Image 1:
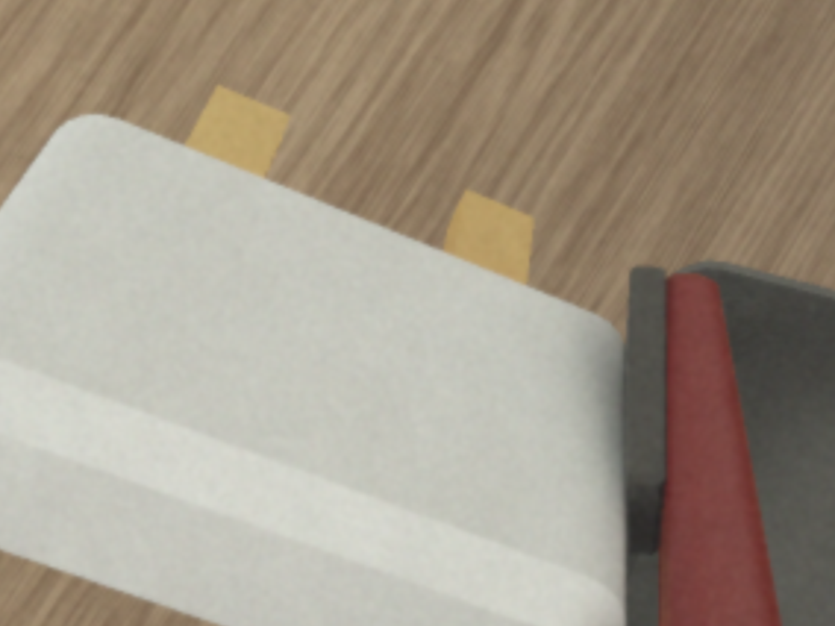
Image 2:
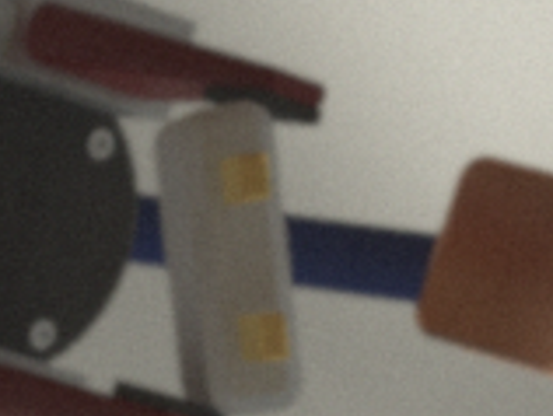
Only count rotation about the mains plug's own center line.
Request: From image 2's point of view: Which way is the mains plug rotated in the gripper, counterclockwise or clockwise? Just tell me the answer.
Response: counterclockwise
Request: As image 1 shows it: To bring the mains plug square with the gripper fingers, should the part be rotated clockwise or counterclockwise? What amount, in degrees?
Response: counterclockwise, 24 deg
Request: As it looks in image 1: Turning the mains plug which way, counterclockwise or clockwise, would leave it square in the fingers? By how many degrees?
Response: counterclockwise, 24 deg
